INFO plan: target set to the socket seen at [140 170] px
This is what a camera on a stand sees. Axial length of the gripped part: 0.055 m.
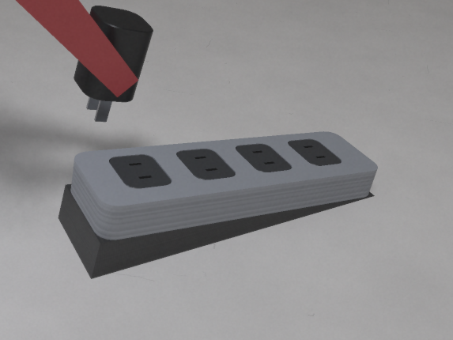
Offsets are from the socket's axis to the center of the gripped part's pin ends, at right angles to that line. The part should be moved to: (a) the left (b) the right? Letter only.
b

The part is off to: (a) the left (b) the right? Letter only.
a

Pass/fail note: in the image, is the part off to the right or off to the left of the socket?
Off to the left

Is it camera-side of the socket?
No.

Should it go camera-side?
Yes.

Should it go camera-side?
Yes.

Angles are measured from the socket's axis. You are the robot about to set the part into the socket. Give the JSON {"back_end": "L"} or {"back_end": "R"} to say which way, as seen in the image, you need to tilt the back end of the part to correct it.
{"back_end": "L"}

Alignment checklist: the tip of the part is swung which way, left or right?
left
